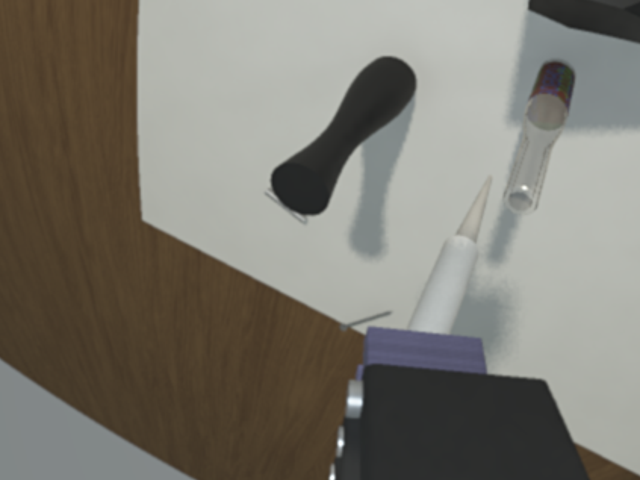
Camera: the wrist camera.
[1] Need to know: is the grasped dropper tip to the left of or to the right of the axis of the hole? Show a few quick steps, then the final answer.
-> Leading end at x=490, y=176, hole at x=520, y=201
Gap along the axis ≈ 0.2 mm
Pushed straight in, it lands at x=490, y=176
Its miss has a component of 36.1 px to the left
Scale that way ≈ 3.9 px/mm
Offset = 36.1 / 3.9 = 9.3 mm
Answer: Left
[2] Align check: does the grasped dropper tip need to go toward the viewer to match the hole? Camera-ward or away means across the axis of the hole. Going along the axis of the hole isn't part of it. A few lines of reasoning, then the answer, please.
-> Leading end at x=490, y=176, hole at x=520, y=201
Gap along the axis ≈ 0.2 mm
Pushed straight in, it lands at x=490, y=176
Its miss has a component of 13.7 px toward the viewer
Scale that way ≈ 3.09 px/mm
Offset = 13.7 / 3.09 = 4.4 mm
Answer: No
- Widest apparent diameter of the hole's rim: 24 px
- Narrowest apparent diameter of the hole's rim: 18 px
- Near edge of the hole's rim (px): x=523, y=192
